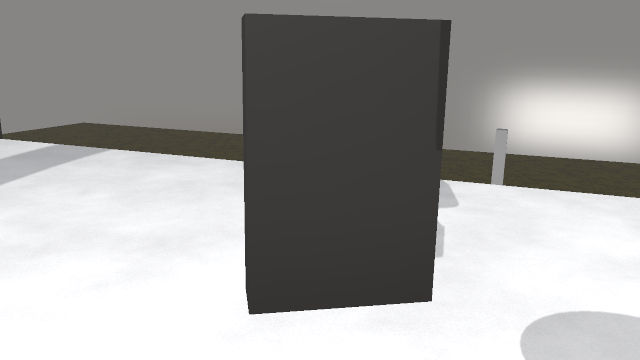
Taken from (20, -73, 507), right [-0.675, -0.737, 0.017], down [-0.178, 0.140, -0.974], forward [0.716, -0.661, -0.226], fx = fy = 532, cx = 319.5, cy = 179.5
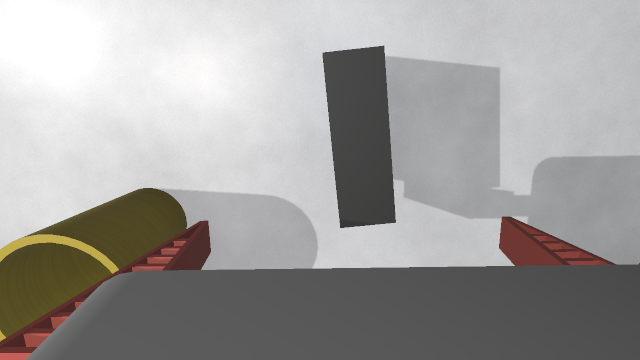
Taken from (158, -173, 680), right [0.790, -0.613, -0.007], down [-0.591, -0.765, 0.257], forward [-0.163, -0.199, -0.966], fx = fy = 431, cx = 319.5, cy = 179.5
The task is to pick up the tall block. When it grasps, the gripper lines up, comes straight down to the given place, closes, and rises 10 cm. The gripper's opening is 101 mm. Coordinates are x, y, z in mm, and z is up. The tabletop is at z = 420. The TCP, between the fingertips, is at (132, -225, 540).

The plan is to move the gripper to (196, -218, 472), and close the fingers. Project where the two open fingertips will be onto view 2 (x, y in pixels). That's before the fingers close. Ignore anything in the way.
(337, 93) and (552, 90)

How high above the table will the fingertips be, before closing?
52 mm

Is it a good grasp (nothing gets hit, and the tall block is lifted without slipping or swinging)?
No.
